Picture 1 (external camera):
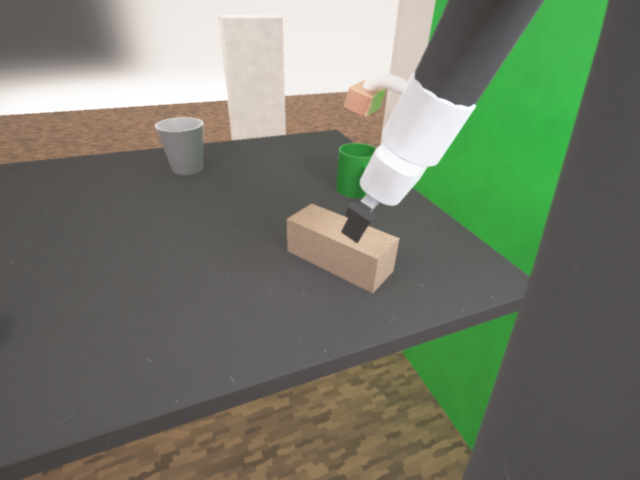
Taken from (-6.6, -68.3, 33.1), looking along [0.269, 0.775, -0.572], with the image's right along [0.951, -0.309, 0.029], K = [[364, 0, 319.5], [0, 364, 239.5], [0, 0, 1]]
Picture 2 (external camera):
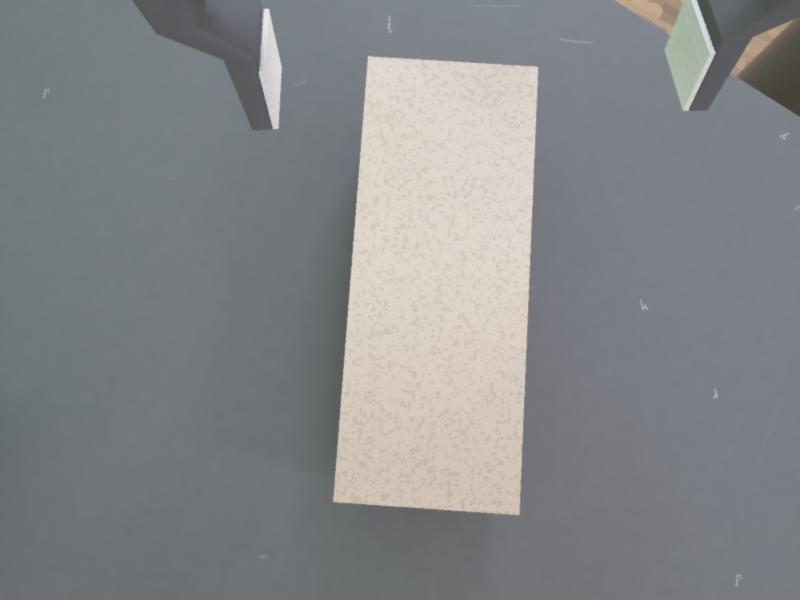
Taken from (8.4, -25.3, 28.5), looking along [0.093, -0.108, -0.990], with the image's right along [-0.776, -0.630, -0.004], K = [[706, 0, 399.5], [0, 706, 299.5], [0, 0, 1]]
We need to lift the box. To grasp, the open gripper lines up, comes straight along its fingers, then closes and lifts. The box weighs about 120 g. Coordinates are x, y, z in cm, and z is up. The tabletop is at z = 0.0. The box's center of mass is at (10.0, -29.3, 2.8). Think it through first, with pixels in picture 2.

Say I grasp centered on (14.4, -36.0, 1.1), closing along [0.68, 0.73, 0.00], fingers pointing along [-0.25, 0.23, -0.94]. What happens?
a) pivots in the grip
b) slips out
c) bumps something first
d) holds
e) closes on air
Open fingertips: (321, 120) and (585, 83)
Their height above the table: 1.1 cm
Way in: clear.
The fingers overlap it by 3.4 cm from their tips.
They meet a corner or a slope.
That's too steep for friction to hold.
Answer: b
